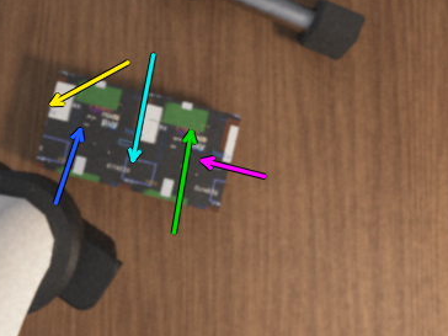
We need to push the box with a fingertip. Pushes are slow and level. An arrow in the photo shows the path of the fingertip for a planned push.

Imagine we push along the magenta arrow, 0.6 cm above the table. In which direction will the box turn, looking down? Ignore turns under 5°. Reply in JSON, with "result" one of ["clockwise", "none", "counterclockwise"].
{"result": "none"}
